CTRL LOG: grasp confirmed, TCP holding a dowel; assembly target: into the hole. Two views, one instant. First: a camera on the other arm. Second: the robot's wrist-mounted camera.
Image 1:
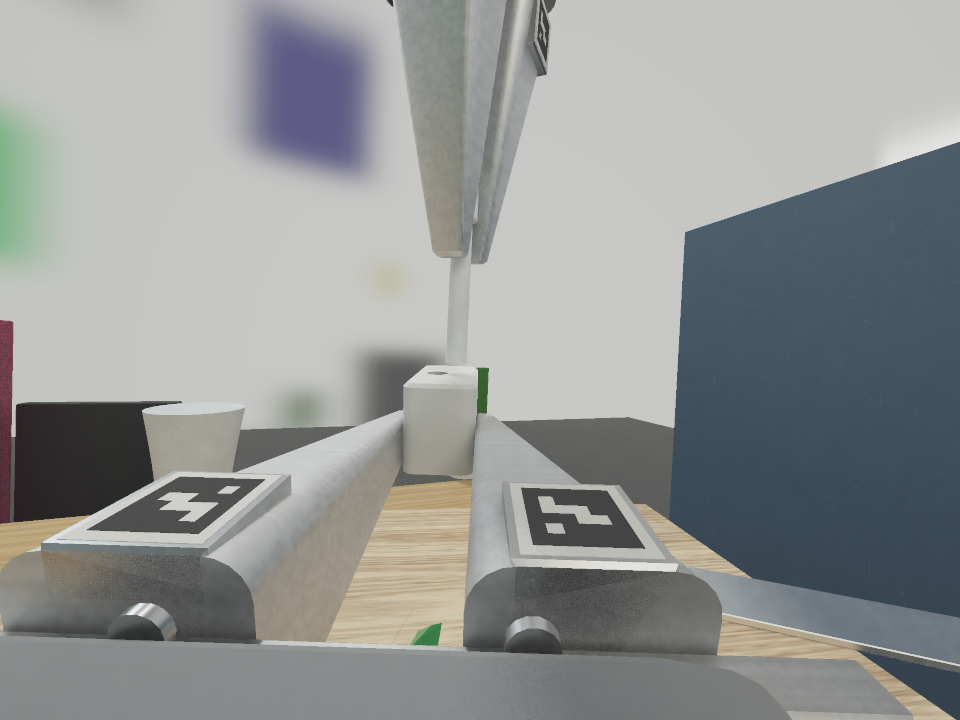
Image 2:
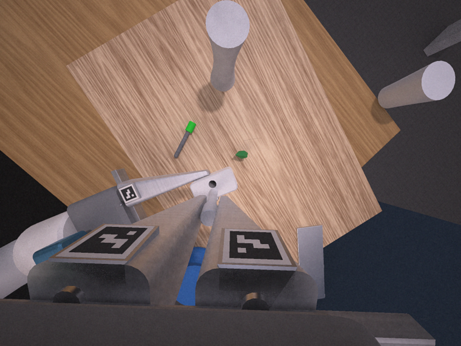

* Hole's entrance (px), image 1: (437, 373)
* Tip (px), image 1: (455, 362)
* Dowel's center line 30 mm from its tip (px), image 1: (460, 273)
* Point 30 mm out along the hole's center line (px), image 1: (439, 283)
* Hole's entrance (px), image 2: (212, 184)
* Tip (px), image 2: (213, 191)
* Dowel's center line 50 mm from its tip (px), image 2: (210, 210)
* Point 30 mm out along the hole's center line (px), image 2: (208, 191)
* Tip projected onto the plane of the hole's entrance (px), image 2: (214, 190)
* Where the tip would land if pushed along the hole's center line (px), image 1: (455, 374)

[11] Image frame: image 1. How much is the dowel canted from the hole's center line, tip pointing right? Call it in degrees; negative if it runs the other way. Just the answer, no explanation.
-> -1

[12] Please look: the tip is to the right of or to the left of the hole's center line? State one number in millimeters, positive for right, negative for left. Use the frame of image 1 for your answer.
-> 6.1
